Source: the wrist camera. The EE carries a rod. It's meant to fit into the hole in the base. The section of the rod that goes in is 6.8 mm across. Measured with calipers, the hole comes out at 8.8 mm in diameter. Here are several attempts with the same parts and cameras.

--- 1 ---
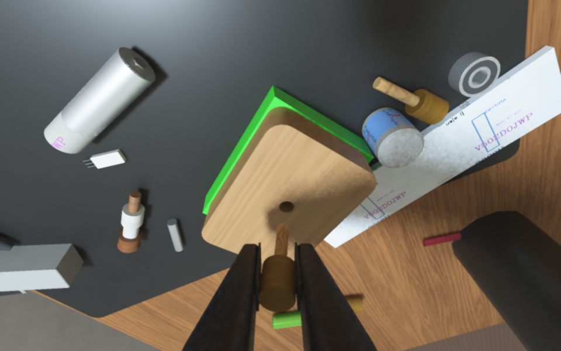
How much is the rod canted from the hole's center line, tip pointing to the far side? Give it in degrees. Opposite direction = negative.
7
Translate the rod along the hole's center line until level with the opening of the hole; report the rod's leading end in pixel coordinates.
(282, 217)
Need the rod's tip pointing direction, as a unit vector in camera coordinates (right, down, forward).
[0.07, -0.47, 0.88]

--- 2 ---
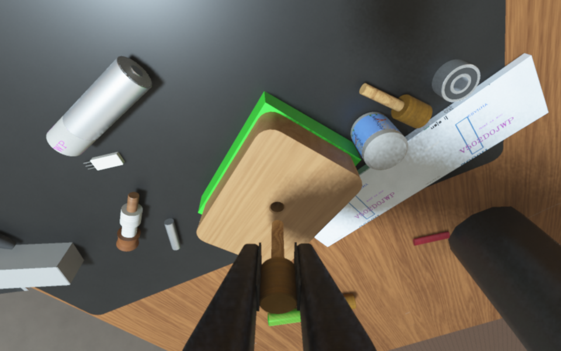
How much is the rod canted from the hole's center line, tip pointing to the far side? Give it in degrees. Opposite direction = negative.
0
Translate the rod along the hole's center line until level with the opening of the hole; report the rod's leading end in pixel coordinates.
(277, 207)
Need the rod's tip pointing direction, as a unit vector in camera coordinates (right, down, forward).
[-0.02, -0.57, 0.82]

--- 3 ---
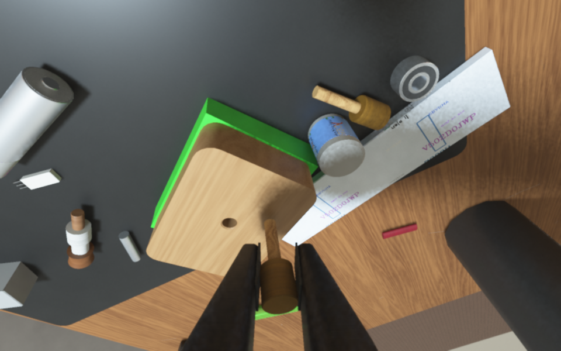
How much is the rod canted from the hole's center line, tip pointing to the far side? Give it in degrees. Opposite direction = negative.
2
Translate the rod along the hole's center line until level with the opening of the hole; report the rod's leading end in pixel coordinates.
(269, 219)
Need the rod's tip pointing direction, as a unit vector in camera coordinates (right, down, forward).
[-0.13, -0.61, 0.79]

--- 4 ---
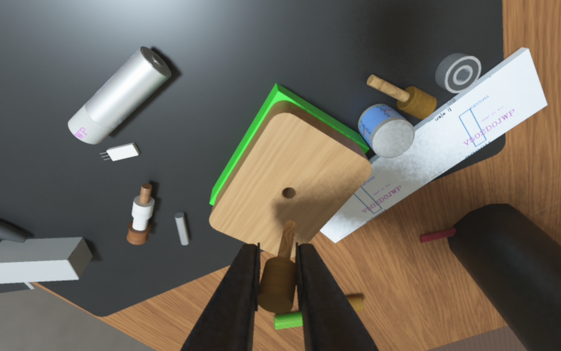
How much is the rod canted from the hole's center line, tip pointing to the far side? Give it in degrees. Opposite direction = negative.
-3
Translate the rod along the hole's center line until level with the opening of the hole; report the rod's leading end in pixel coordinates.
(288, 201)
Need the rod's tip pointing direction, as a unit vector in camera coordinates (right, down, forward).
[0.18, -0.56, 0.81]

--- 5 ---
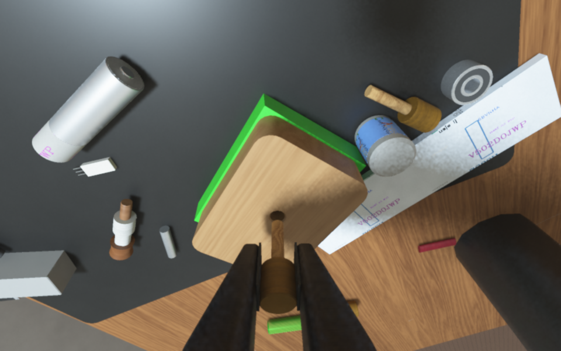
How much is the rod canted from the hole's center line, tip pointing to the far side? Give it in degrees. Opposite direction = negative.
0
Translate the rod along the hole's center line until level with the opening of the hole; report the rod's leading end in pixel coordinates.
(277, 219)
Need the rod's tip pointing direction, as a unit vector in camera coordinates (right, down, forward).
[-0.02, -0.57, 0.82]

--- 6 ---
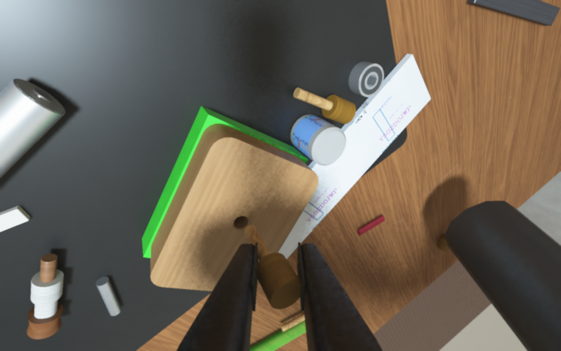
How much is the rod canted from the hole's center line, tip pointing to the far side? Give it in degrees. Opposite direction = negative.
-1
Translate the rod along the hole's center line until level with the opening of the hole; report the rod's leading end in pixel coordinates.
(247, 225)
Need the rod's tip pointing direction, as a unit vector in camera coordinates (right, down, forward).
[-0.43, -0.43, 0.79]

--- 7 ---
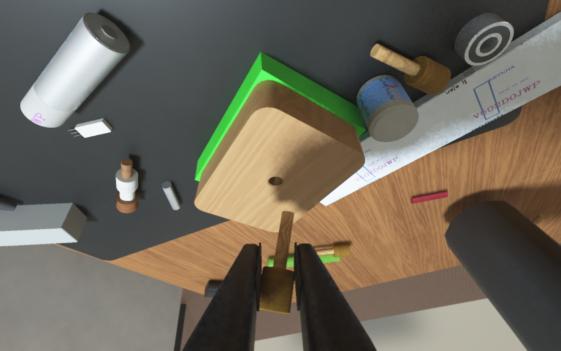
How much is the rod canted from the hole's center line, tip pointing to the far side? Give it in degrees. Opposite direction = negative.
-18
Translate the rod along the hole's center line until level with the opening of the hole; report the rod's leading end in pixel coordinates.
(286, 181)
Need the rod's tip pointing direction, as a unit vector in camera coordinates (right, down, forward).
[0.16, -0.90, 0.40]

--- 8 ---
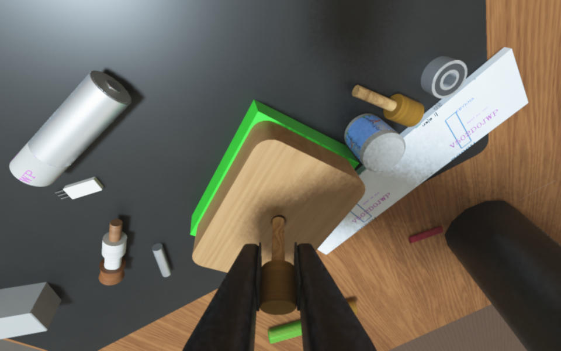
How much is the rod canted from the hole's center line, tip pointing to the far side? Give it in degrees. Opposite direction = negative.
-8
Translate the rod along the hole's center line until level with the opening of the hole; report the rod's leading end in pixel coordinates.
(277, 218)
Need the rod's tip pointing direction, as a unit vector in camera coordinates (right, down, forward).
[0.00, -0.67, 0.74]
